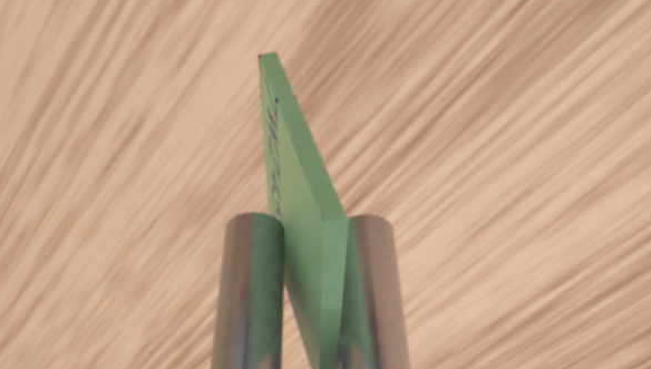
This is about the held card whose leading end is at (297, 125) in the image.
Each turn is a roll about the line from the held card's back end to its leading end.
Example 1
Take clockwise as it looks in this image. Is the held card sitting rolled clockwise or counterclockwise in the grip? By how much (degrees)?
Counterclockwise, 16 degrees

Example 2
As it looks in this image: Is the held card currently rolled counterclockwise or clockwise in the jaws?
Counterclockwise
